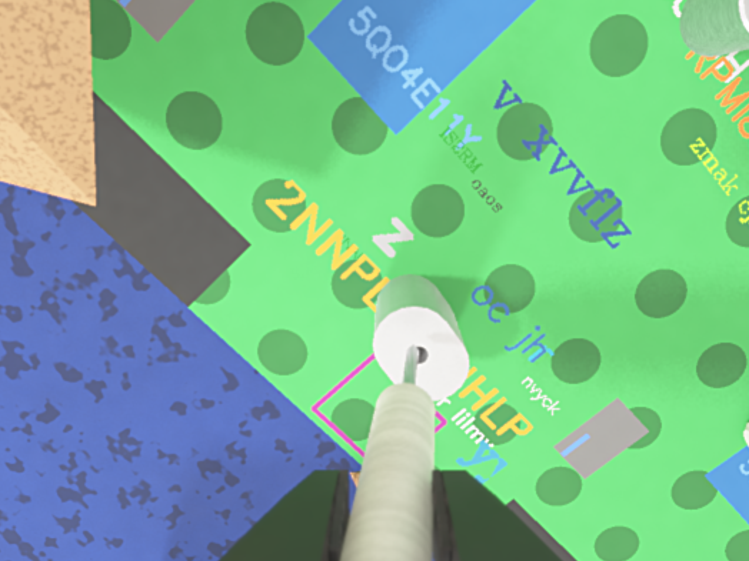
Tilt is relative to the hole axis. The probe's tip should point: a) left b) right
a

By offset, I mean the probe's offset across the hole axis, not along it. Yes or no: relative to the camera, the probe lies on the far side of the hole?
No

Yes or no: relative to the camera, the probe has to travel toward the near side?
No

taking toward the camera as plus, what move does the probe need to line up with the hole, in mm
-6 mm

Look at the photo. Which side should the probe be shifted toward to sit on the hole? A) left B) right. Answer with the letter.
B

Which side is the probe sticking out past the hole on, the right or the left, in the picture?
left

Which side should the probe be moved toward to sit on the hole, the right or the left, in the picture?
right
